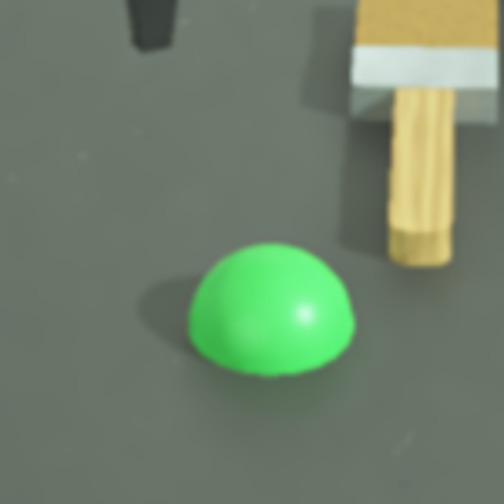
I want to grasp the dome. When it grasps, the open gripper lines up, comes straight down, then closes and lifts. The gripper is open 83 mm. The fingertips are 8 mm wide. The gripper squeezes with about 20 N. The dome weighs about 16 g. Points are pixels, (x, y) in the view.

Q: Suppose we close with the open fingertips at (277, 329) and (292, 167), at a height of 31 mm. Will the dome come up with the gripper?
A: No.
